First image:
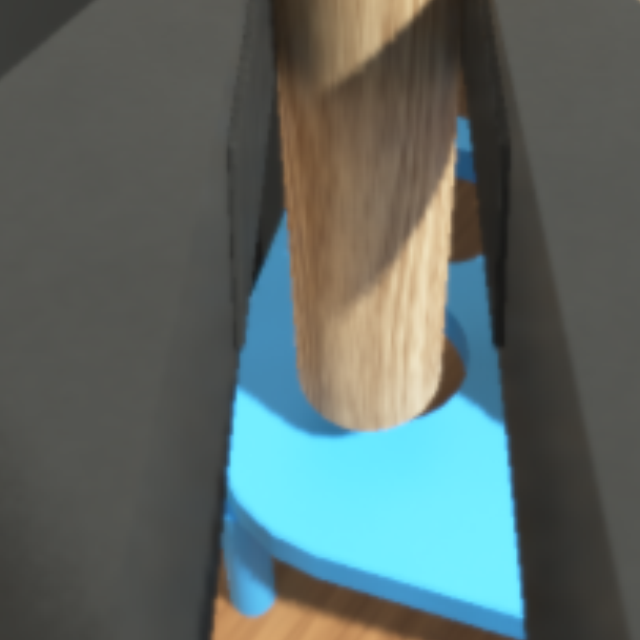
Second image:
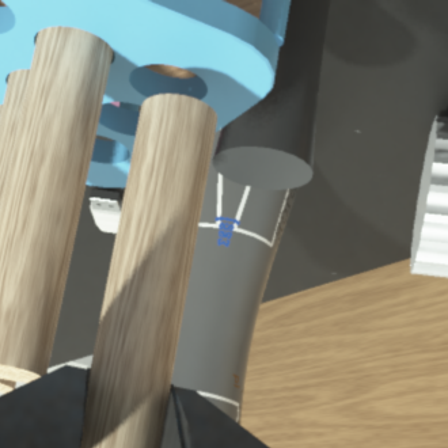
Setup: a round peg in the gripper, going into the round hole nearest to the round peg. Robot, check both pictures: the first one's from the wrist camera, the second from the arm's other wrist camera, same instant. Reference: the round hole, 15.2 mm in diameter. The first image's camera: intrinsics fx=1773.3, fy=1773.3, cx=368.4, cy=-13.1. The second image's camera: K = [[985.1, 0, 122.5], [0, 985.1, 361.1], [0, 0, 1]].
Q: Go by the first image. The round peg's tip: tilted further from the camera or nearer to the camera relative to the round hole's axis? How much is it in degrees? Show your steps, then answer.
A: Tip at (369, 364)
50 mm back along its center line: (368, 55)
If it were straight, that would be at (369, 46)
The difference has a component of 9.3 px nearer to the camera
At about 10.33 px/mm, that's 9.3 / 10.33 = 0.9 mm
Its tail end leans asin(0.9 / 50) = 1° that way, so its tip points further from the camera
Final answer: Further, 1°

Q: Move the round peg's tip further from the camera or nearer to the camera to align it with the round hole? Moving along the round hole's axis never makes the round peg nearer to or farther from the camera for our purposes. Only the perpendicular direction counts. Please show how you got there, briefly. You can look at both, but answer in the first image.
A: The first image: tip at (369, 364), round hole at (395, 353)
The second image: tip at (179, 113), round hole at (168, 84)
Let g be the gap along the axis, d the offset away from the first image's camera, and s the offset to the right in the first image
s ≈ -2.7 mm
In the first image it looks -1.1 mm out along the axis: 0.48 g + 0.88 d + 0.01 s = -1.1
In the second image it looks 4.6 mm out along the axis: 0.89 g + 0.46 d - 0.03 s = 4.6
Solving: g = 7.9 mm, d = -5.6 mm
Final answer: Further
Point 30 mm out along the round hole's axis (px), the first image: (399, 190)
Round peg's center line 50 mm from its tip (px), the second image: (130, 377)
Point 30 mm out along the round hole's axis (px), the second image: (139, 233)
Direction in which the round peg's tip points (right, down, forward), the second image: [0.18, -0.96, 0.22]
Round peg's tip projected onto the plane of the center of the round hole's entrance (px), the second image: (186, 74)
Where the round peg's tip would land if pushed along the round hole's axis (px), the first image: (369, 403)
